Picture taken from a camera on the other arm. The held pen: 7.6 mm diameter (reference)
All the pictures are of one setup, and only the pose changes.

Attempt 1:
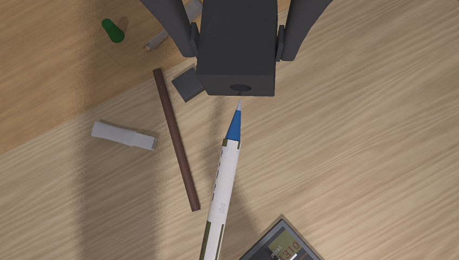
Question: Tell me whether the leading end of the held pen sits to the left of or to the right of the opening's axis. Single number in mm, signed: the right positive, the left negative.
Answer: +0.3

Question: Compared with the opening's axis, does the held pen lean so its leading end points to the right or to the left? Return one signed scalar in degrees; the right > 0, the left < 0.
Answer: +7

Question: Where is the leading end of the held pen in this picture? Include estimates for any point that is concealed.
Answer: (240,100)

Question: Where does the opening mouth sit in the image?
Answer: (240,88)

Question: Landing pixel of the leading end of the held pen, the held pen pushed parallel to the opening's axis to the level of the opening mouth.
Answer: (241,85)

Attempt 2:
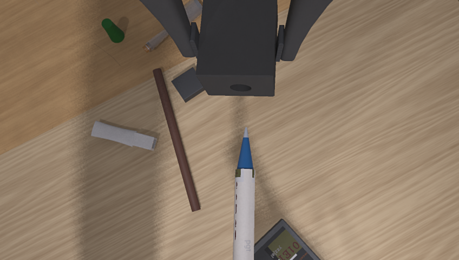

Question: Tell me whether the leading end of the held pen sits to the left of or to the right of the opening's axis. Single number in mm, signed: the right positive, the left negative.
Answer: +3.3

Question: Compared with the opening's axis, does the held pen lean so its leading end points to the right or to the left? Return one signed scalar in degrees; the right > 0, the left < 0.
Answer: -2

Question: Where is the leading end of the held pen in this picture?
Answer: (246,127)

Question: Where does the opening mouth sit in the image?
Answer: (240,88)

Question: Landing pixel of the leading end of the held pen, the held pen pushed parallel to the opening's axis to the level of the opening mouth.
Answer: (248,83)

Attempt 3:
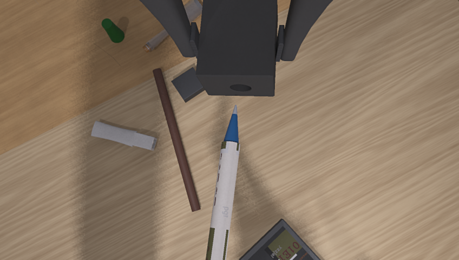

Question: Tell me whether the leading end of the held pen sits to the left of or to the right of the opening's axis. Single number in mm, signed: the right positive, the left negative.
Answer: -1.4

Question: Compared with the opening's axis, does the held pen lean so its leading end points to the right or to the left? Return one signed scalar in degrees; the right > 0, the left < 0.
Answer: +3

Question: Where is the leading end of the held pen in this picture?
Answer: (235,105)

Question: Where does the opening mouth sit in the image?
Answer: (240,88)

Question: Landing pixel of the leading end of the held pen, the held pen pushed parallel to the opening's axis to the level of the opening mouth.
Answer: (237,88)

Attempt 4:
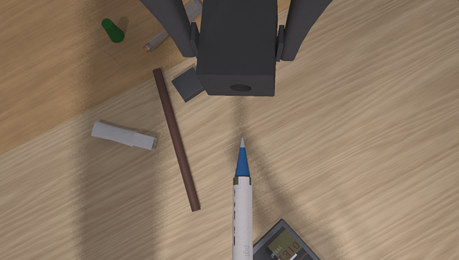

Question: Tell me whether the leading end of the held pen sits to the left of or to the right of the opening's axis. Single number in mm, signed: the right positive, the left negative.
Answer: +2.2

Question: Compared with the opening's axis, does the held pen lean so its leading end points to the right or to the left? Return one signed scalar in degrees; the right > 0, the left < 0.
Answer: -3

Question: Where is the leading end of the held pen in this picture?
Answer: (242,138)

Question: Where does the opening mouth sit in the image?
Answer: (240,88)

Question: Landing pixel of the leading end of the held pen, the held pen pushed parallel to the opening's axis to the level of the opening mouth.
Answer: (245,89)

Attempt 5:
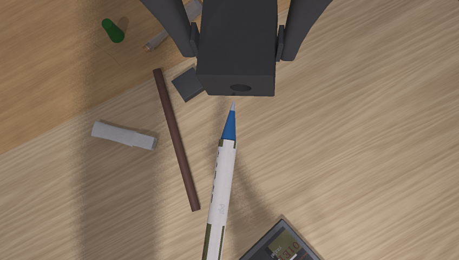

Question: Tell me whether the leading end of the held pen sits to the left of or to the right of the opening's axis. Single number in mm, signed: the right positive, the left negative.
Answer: -2.4

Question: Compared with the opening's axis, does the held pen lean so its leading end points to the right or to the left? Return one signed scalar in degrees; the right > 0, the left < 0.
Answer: +4

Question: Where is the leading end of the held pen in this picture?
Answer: (233,101)

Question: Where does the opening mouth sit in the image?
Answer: (240,88)

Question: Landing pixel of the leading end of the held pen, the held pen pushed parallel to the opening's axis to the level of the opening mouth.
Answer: (234,86)

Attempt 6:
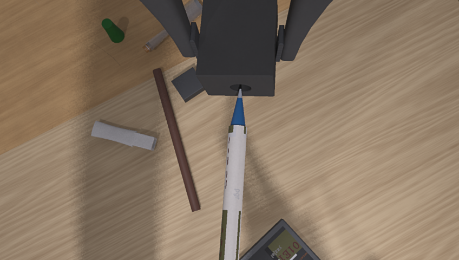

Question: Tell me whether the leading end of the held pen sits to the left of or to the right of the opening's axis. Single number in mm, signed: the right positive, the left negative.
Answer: 0.0

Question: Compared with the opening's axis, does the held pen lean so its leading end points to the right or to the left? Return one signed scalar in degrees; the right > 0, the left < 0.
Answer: 0

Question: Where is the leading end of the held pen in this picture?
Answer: (240,89)

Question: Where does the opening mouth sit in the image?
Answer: (240,88)

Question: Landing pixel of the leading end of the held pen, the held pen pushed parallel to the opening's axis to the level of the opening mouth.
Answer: (240,88)

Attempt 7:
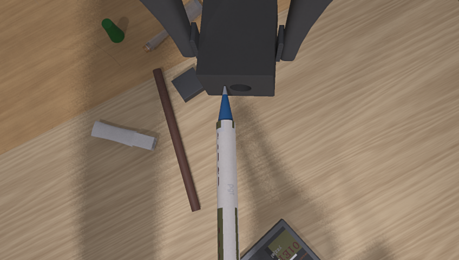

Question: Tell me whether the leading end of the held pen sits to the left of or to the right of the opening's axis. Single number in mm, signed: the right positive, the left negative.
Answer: -6.6

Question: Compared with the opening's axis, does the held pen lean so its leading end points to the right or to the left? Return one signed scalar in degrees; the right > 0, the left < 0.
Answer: -5

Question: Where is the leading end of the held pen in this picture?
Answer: (224,86)

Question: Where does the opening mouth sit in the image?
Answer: (240,88)

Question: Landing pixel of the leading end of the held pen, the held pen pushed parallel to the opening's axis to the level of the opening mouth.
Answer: (224,84)

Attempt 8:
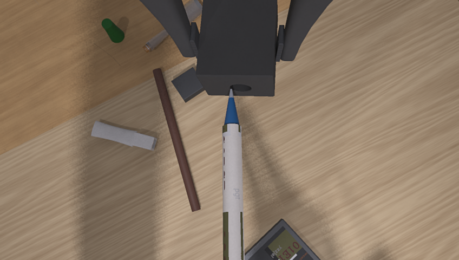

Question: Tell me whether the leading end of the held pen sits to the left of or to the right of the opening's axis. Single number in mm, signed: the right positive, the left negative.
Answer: -3.8

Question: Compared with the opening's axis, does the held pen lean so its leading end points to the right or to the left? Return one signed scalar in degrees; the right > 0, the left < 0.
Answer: -5

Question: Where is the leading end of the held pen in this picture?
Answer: (231,89)

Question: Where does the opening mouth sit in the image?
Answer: (240,88)

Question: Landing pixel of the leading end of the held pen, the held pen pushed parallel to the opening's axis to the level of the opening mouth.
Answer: (231,85)
